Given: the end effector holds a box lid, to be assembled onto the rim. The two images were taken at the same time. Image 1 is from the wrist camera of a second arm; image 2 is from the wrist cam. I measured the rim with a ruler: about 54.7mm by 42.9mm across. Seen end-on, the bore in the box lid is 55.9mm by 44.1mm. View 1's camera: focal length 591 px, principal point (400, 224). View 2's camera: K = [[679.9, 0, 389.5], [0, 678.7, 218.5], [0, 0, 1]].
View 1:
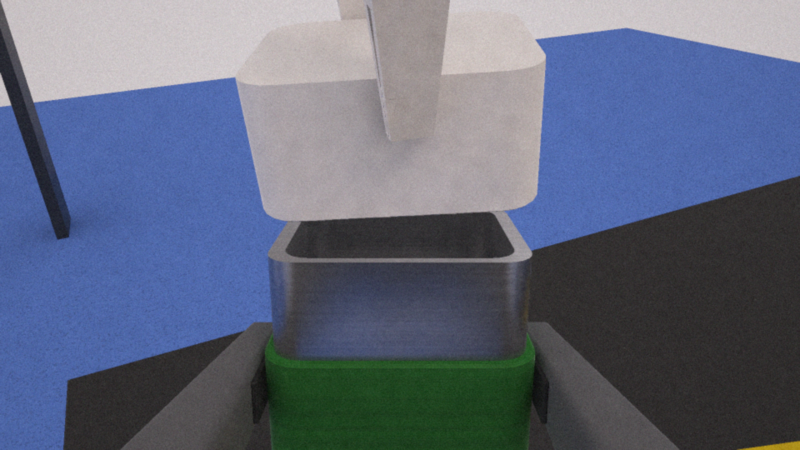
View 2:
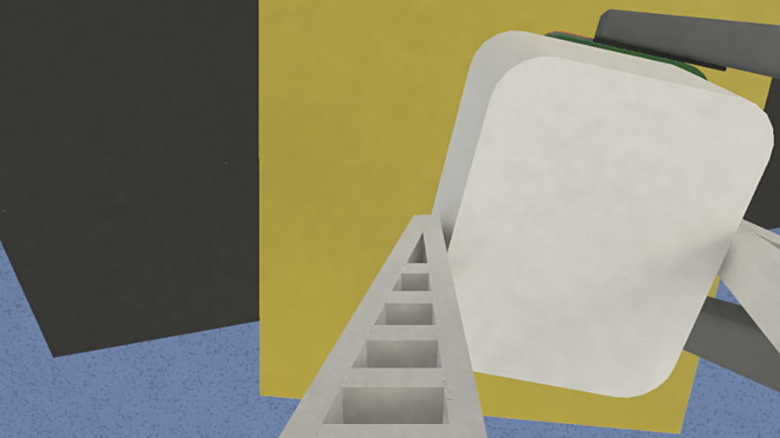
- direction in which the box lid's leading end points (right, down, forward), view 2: [0.00, -0.39, 0.92]
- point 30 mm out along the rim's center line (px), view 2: (593, 217)
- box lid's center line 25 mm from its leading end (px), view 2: (583, 235)

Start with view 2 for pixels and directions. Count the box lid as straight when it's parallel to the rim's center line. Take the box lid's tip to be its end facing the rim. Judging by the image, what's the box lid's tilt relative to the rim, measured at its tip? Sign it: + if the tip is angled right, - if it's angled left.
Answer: -14°

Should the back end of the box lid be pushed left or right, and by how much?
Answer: Left, 14°
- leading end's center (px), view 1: (399, 165)
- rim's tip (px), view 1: (400, 230)
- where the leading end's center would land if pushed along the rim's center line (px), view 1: (399, 220)
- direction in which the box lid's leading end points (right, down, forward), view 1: [0.06, 0.85, 0.53]

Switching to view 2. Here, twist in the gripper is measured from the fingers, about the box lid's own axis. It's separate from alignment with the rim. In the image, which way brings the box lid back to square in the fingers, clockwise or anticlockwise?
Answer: anticlockwise

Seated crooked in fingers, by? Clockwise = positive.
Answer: +12°
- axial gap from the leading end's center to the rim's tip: 13.6 mm

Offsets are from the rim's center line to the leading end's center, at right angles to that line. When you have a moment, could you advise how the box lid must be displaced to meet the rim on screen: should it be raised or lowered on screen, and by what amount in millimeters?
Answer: Lowered, 1.7 mm
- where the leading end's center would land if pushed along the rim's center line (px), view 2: (554, 173)
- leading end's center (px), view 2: (552, 186)

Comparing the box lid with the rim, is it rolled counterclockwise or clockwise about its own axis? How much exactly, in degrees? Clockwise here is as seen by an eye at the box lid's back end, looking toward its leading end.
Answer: clockwise, 1°

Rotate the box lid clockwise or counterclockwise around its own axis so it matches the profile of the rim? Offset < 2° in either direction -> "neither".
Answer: neither

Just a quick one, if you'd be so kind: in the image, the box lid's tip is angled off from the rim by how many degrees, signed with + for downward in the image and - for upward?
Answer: -7°
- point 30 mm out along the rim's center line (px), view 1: (400, 98)
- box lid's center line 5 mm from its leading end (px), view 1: (398, 146)
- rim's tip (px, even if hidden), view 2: (589, 182)
